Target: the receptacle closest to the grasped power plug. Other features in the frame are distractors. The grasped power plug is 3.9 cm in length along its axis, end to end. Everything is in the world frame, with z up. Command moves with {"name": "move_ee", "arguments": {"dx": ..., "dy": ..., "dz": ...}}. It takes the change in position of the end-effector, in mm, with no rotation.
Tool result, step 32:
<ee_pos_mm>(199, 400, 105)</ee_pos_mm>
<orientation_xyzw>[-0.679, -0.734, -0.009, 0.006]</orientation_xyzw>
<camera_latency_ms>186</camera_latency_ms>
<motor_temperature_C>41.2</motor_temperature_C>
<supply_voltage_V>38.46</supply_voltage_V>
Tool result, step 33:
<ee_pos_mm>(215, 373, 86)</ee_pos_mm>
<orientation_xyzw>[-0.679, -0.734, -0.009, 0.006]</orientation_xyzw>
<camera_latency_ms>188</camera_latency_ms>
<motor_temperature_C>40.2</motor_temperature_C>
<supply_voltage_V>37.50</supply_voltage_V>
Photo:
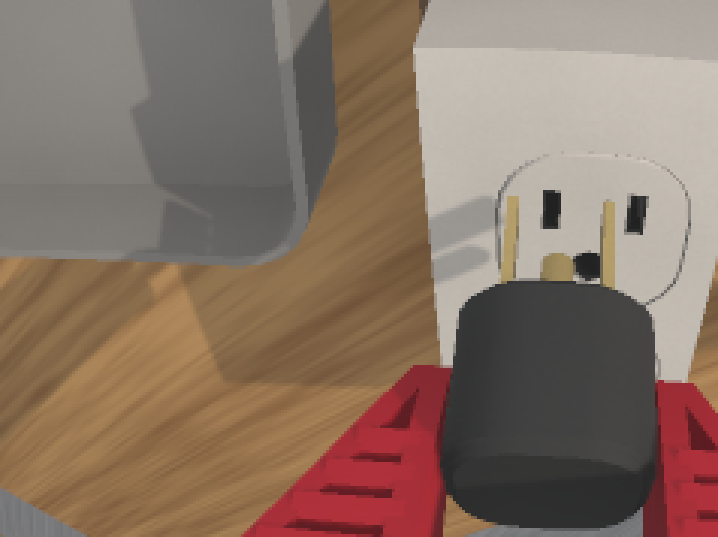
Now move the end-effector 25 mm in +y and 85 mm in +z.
{"name": "move_ee", "arguments": {"dx": 0, "dy": 25, "dz": 85}}

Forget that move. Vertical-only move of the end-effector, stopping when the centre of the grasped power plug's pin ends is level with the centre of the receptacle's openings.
{"name": "move_ee", "arguments": {"dx": 0, "dy": 0, "dz": -9}}
